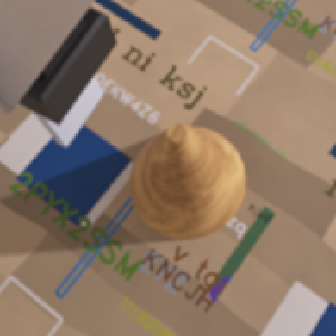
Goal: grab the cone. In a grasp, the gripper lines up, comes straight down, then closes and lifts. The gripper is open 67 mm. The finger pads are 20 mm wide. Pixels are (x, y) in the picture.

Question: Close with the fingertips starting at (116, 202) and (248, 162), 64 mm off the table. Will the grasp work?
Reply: No
